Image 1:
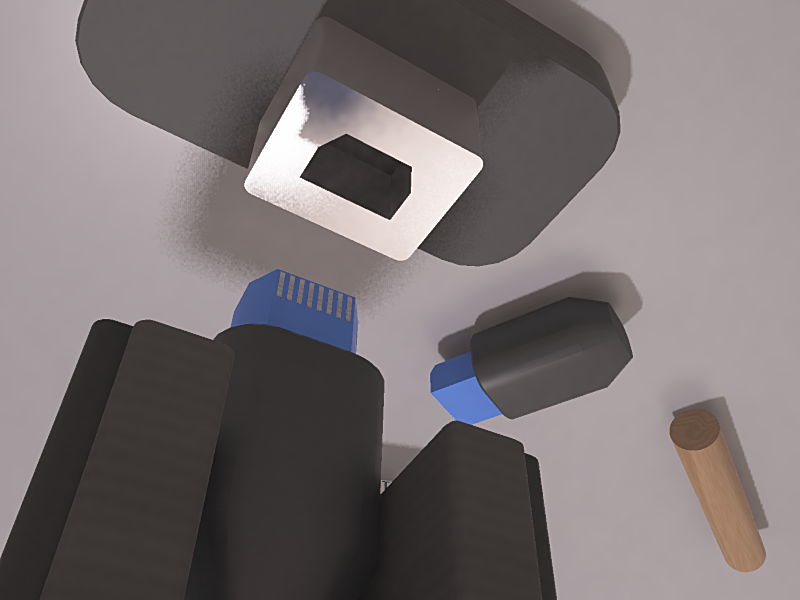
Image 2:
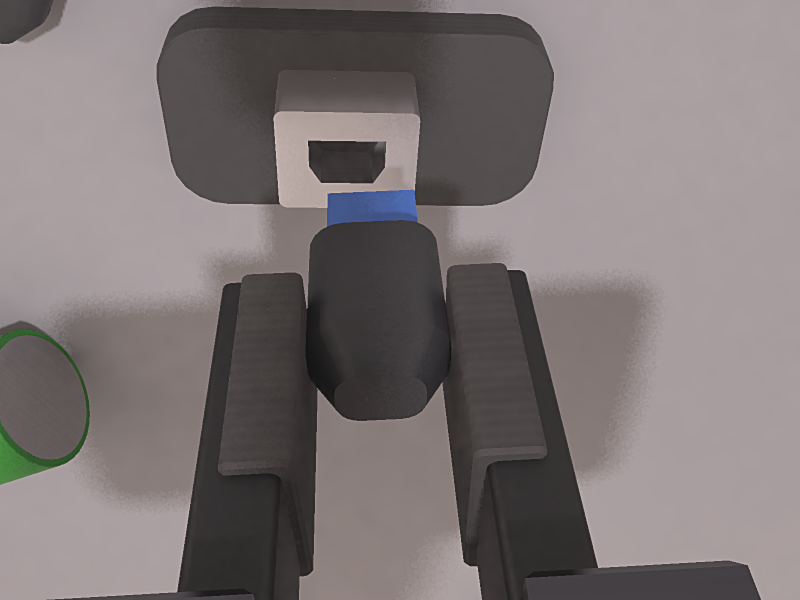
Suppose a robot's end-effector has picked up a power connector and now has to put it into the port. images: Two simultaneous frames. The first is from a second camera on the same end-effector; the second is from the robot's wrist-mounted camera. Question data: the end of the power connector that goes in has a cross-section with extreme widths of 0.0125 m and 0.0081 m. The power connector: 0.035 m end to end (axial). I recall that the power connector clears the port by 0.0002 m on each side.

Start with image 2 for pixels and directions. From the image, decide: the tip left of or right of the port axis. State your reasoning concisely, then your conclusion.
Tip at (371, 212), port at (347, 162)
Gap along the axis ≈ 20.1 mm
Pushed straight in, it lands at (368, 137)
Its miss has a component of 21.9 px right
Scale that way ≈ 5.94 px/mm
Offset = 21.9 / 5.94 = 3.7 mm
So: right
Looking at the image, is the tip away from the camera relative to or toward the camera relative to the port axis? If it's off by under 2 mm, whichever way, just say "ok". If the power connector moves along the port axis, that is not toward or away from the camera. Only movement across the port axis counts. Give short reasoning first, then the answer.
Image 2: tip at (371, 212), port at (347, 162)
Image 1: tip at (302, 305), port at (362, 175)
Let g be the gap along the axis, d the offset away from image 2's camera, and s the offset to the right in image 2
s ≈ 3.7 mm
In image 2 it looks 7.3 mm out along the axis: 0.57 g + 0.82 d - 0.02 s = 7.3
In image 1 it looks 14.3 mm out along the axis: 0.59 g - 0.74 d - 0.32 s = 14.3
Solving: g = 20.0 mm, d = -4.9 mm
So: toward
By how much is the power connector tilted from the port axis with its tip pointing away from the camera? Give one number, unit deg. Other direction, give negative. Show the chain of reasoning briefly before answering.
If it were straight, the power connector would be seen about 38° from end-on
It's seen about 38° from end-on
Its back end leans 38 - 38 = 0°
So: 0
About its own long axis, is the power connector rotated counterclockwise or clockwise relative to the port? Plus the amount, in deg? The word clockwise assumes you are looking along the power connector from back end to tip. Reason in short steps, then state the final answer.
Across its tip, its midline runs from (329, 214) to (414, 210)
Matched to the port, that would run from (329, 212) to (413, 213)
So it's rolled about 4° counterclockwise
So: 4° counterclockwise
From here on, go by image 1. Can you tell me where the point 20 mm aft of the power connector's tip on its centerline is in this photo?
(279, 465)
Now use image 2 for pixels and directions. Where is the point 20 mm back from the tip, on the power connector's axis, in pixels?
(376, 307)
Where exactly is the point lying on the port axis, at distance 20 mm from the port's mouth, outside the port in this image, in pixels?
(348, 238)
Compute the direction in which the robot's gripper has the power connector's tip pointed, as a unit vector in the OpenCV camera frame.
[-0.06, -0.70, 0.72]
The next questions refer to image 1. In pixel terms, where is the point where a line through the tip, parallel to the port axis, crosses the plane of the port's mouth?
(318, 192)
